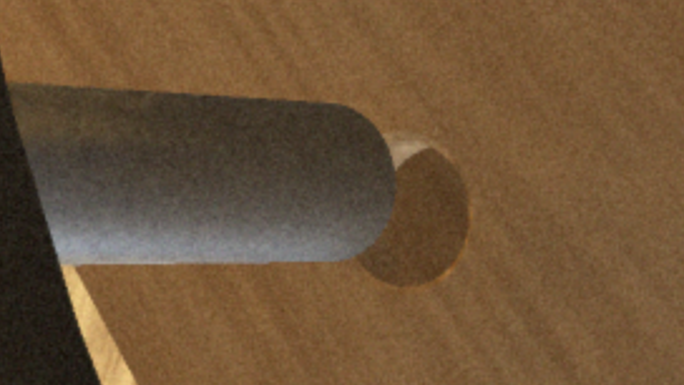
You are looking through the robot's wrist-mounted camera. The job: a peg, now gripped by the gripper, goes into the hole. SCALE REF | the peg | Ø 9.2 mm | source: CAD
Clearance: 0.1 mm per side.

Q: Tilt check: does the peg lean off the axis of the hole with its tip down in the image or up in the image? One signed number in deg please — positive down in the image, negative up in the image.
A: -2.8
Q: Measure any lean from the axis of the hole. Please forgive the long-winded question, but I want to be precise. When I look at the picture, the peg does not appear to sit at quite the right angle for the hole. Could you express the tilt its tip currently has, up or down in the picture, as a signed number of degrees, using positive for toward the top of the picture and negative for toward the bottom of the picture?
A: +2.8°
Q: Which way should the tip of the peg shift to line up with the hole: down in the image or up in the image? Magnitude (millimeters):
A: 1 mm down
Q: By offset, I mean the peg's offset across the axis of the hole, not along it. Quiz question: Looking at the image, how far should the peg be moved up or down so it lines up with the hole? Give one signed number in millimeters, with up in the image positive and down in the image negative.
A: -1 mm
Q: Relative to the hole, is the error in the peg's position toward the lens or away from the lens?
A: Toward the lens
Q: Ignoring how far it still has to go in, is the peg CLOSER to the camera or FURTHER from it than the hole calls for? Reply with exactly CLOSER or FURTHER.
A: CLOSER
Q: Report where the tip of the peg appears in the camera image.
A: (327, 181)
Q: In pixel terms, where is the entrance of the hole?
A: (398, 212)
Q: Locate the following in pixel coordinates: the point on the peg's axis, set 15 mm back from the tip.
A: (151, 177)
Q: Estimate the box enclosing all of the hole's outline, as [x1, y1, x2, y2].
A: [337, 139, 464, 286]
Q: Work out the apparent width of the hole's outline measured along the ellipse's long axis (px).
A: 147
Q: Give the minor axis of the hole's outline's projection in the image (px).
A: 126
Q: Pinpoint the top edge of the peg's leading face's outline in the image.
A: (330, 102)
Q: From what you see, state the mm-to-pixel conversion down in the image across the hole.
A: 15.5
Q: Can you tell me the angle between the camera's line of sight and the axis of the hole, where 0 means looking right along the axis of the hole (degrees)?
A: 35.0
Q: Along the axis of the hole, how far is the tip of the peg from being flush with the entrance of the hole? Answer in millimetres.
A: 14 mm
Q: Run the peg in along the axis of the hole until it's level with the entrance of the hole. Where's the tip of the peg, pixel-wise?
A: (473, 197)
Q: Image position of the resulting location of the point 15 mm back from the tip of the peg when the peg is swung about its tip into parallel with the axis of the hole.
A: (150, 163)
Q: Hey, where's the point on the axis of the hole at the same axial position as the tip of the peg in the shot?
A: (252, 199)
